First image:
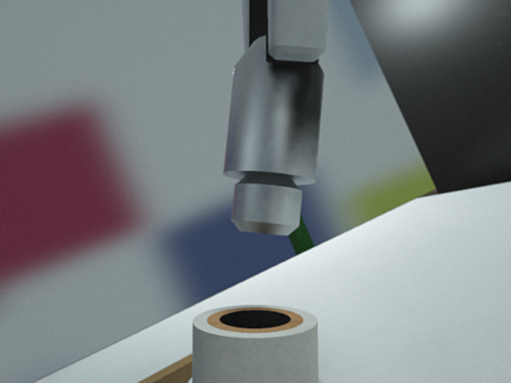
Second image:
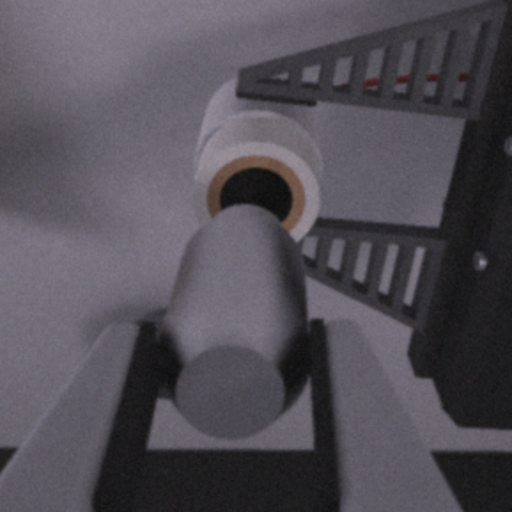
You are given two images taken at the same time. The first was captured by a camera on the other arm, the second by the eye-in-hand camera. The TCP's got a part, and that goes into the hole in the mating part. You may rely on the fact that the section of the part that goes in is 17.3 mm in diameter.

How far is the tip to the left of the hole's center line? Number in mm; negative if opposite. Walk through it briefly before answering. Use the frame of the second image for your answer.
Tip at (245, 238), hole at (256, 200)
Gap along the axis ≈ 20.7 mm
Pushed straight in, it lands at (249, 190)
Its miss has a component of 7.1 px left
Scale that way ≈ 4.23 px/mm
Offset = 7.1 / 4.23 = 1.7 mm
Answer: 1.7
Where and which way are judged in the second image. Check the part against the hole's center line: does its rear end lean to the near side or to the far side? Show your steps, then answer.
If it were straight, the part would be seen about 32° from end-on
It's seen about 26° from end-on
Its rear end leans 32 - 26 = 6° to the near side, so its tip points to the far side
Answer: Near side
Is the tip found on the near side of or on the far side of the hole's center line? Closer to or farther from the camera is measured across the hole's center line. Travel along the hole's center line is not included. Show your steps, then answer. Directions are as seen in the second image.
The second image: tip at (245, 238), hole at (256, 200)
The first image: tip at (264, 233), hole at (255, 318)
Let g be the gap along the axis, d the offset away from the second image's camera, and s the offset to the right in the second image
s ≈ -1.7 mm
In the second image it looks 7.8 mm out along the axis: 0.48 g + 0.88 d + 0.01 s = 7.8
In the first image it looks 20.6 mm out along the axis: 0.97 g - 0.02 d - 0.25 s = 20.6
Solving: g = 20.7 mm, d = -2.4 mm
Answer: Near side
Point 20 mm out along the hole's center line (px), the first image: (254, 236)
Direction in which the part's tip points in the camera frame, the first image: [-0.09, 0.99, -0.09]
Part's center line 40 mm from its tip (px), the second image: (234, 355)
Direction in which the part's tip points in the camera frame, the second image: [-0.01, -0.23, 0.97]
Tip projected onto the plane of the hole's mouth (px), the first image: (264, 316)
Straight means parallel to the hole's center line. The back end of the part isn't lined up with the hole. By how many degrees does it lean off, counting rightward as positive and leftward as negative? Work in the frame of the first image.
+6°
